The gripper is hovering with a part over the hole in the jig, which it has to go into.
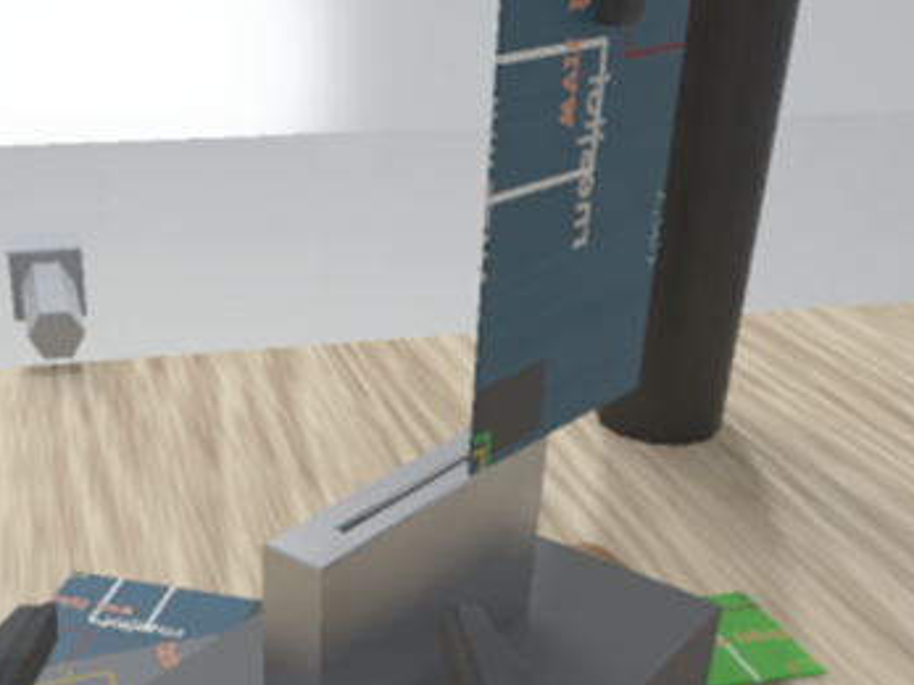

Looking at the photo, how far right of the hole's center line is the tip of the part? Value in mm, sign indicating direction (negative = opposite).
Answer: 24.4
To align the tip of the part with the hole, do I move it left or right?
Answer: Left
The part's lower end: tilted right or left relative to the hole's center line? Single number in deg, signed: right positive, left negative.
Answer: 1
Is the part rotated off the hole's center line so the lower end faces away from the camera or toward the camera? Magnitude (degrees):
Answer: 0 degrees
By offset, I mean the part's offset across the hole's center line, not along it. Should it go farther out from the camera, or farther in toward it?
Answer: Farther out from the camera, 14.3 mm.
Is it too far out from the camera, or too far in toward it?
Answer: Too far in toward the camera, 14.3 mm.
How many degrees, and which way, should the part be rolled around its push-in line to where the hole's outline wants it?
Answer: 3° counterclockwise.
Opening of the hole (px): (425,479)
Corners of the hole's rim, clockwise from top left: (341,526), (492,437), (498,439), (347,529)
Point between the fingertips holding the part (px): (599,23)
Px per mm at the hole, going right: 4.9
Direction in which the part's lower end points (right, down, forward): [0.00, 0.89, 0.46]
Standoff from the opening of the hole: 20.3 mm
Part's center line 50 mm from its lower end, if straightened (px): (591,150)
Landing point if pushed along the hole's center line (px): (547,525)
